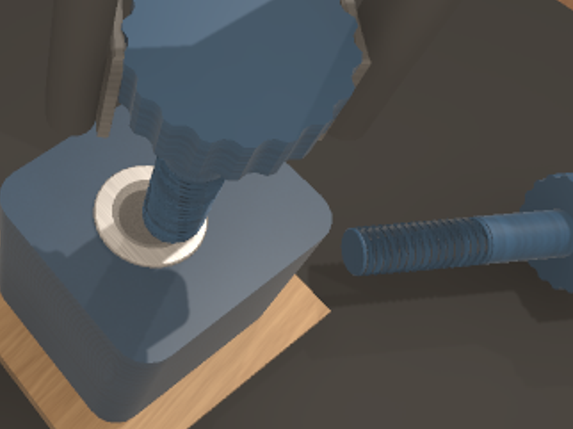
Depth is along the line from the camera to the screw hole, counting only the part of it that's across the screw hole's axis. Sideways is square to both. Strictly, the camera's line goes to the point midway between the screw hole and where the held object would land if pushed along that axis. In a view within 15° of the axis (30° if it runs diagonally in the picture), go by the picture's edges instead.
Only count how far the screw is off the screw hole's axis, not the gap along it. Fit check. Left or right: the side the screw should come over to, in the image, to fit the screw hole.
Left
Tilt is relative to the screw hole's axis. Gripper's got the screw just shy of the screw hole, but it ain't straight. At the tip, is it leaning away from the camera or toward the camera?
Away
